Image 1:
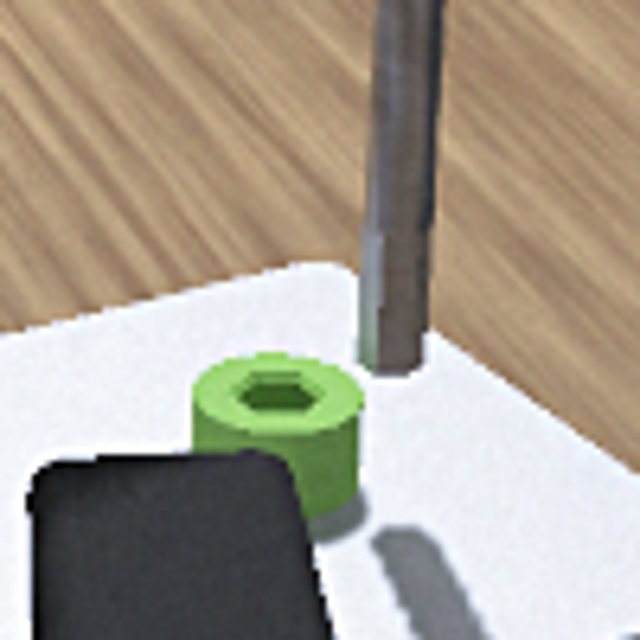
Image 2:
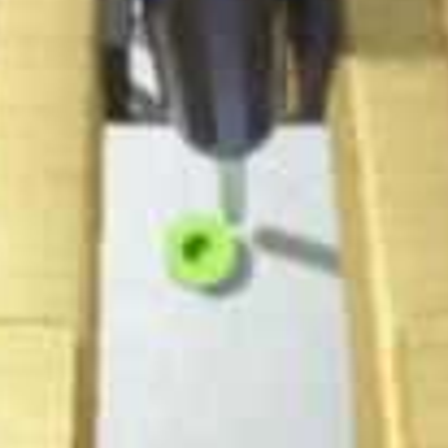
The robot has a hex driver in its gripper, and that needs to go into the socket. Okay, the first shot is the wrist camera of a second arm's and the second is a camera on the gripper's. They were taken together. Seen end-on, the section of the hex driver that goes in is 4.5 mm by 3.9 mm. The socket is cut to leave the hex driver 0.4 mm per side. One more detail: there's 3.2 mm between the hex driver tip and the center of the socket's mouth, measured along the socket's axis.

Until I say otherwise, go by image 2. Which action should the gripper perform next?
Swing the hex driver's back end 3.6° right and 2.5° down in the image, pivoting on its leading end. Shift the hex driver 5.6 mm left and 4.8 mm down in the image. Then slide it straight in.
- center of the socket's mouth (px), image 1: (278, 392)
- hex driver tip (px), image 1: (390, 367)
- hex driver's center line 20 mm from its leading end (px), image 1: (406, 74)
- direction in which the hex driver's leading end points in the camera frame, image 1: [-0.01, 0.93, 0.37]
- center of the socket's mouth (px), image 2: (198, 248)
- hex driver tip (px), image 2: (234, 213)
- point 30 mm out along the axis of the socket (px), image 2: (202, 208)
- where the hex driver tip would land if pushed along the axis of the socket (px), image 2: (233, 217)
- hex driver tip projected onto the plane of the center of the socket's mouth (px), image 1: (387, 410)
